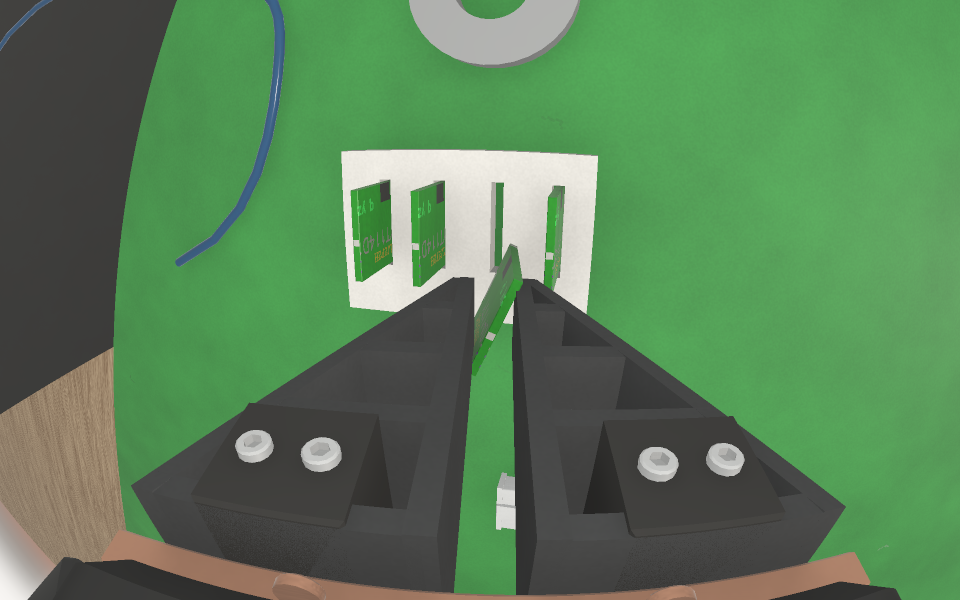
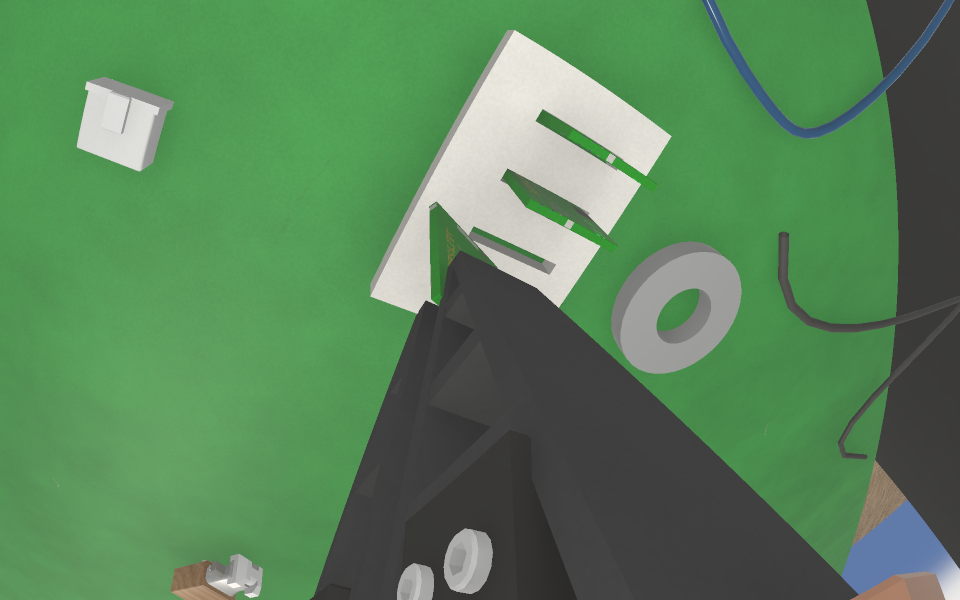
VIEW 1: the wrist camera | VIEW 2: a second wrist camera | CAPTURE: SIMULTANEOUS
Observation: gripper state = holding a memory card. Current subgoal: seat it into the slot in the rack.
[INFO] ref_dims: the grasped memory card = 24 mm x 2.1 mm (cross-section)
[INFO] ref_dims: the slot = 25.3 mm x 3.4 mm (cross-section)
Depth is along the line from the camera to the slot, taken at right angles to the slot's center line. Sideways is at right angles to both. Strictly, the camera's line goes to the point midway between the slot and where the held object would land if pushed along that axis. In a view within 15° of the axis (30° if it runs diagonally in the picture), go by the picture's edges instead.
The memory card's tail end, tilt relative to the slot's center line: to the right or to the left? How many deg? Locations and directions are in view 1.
11° right
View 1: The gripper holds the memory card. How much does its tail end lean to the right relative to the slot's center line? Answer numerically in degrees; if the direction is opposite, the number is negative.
11
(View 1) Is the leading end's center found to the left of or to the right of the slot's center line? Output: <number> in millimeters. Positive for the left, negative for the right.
-0.4
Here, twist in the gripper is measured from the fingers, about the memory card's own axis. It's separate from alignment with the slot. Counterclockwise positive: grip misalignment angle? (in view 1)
-23°
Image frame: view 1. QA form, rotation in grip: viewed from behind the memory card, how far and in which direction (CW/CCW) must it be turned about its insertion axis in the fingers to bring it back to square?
23° CCW
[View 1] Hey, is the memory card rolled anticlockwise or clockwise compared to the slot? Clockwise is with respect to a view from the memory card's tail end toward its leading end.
clockwise
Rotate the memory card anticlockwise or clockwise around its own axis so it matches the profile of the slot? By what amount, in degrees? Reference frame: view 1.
23° anticlockwise
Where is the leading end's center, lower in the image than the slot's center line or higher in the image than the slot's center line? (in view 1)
lower
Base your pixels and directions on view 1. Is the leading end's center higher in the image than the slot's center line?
no
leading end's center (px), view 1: (494, 283)
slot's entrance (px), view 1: (496, 228)
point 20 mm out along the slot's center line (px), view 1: (479, 245)
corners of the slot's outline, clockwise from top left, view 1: (491, 182), (503, 182), (501, 273), (489, 272)
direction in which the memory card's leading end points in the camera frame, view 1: [0.04, -0.34, 0.94]
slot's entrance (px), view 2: (513, 251)
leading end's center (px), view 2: (464, 237)
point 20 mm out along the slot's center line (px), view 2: (535, 290)
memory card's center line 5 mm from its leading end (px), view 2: (466, 249)
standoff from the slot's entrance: 3.9 mm
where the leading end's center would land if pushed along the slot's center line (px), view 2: (462, 231)
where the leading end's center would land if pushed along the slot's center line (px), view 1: (497, 279)
